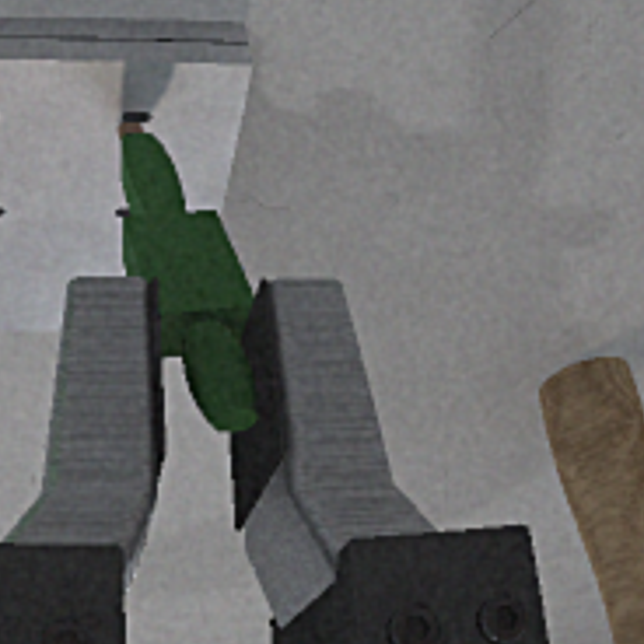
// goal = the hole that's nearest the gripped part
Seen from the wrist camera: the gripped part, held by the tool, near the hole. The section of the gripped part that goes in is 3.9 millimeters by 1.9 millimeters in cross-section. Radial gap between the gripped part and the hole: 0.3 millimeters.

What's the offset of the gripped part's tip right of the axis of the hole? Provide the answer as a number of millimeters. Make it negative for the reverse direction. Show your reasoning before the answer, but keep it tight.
Tip at [129, 128], hole at [136, 117]
Gap along the axis ≈ 0.6 mm
Pushed straight in, it lands at [129, 125]
Its miss has a component of 7.7 px left
Scale that way ≈ 6.71 px/mm
Offset = 7.7 / 6.71 = 1.1 mm
Final answer: -1.1
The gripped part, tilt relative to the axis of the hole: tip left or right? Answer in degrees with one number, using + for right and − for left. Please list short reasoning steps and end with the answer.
Tip at [129, 128]
50 mm back along its center line: [213, 359]
If it were straight, that would be at [140, 441]
The difference has a component of 72.1 px right
At about 9.03 px/mm, that's 72.1 / 9.03 = 8.0 mm
Its back end leans asin(8.0 / 50) = 9° that way, so its tip points left
Final answer: -9
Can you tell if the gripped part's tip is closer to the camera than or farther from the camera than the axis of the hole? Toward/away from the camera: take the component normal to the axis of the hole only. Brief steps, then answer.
Tip at [129, 128], hole at [136, 117]
Gap along the axis ≈ 0.6 mm
Pushed straight in, it lands at [129, 125]
Its miss has a component of 7.6 px farther from the camera
Scale that way ≈ 4.65 px/mm
Offset = 7.6 / 4.65 = 1.6 mm
Final answer: Farther
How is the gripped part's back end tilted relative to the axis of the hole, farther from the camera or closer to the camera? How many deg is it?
17° closer
